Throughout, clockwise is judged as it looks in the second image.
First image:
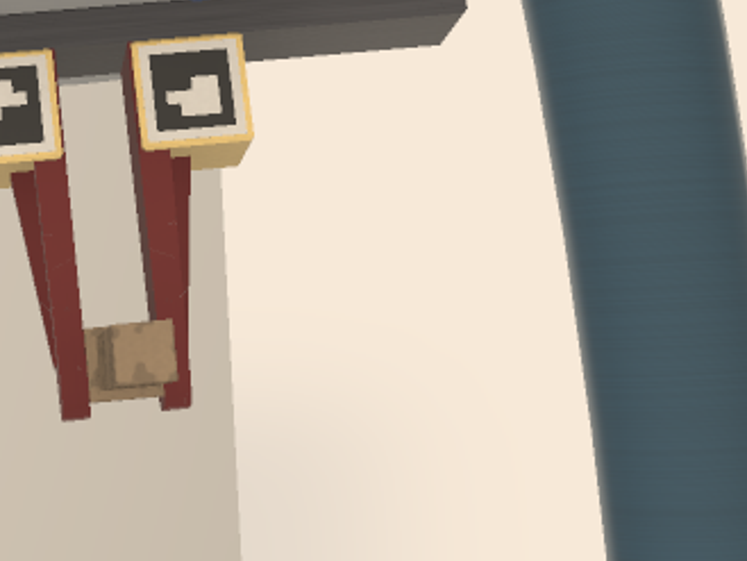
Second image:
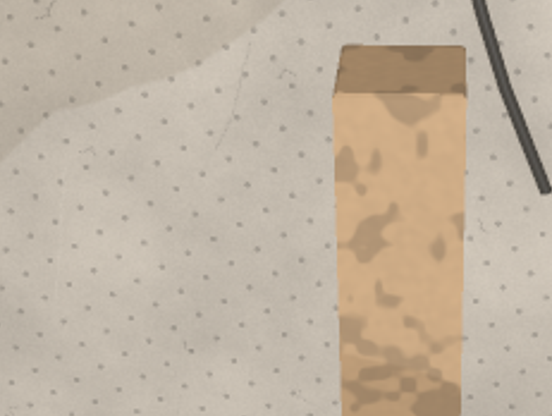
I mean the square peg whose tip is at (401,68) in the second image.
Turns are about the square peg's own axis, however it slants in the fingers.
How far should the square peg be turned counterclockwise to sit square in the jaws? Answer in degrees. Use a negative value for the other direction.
1
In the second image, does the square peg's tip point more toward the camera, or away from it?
Toward
